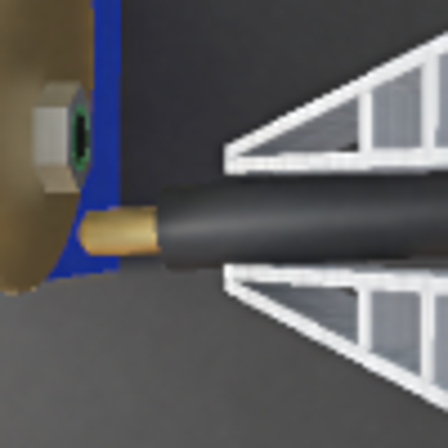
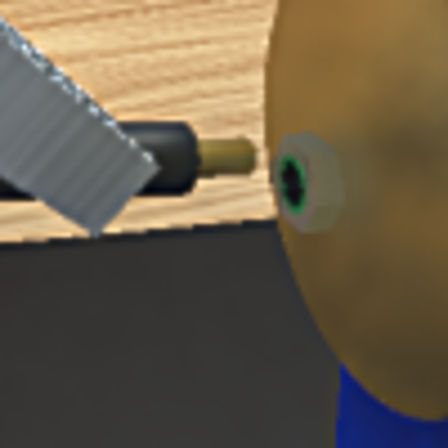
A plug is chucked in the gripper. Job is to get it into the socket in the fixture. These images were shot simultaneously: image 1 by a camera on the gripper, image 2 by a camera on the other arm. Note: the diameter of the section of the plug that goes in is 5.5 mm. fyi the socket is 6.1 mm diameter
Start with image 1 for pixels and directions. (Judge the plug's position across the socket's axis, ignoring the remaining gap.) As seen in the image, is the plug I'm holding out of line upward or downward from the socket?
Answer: downward
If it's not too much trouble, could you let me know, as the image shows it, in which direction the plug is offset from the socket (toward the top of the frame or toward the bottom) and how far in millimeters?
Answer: Toward the bottom of the frame, 11.6 mm
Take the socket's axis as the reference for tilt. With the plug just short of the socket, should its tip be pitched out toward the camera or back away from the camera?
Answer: Out toward the camera
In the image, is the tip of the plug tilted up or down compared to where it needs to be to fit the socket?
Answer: down
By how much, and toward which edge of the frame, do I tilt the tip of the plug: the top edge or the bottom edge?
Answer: 4° toward the top edge
